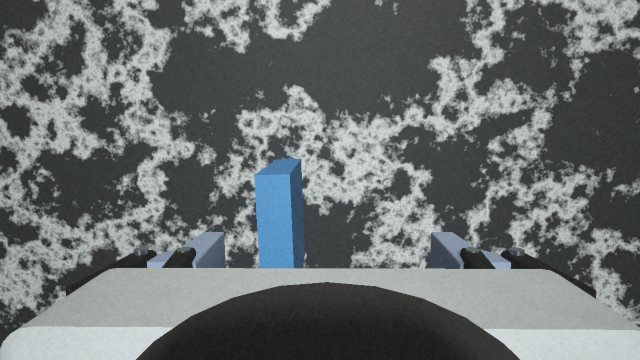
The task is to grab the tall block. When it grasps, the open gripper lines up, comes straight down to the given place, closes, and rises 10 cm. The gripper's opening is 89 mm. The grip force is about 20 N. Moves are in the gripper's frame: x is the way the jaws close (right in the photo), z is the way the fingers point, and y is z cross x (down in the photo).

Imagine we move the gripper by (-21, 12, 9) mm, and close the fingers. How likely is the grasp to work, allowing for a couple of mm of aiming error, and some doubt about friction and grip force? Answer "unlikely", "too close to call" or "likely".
likely
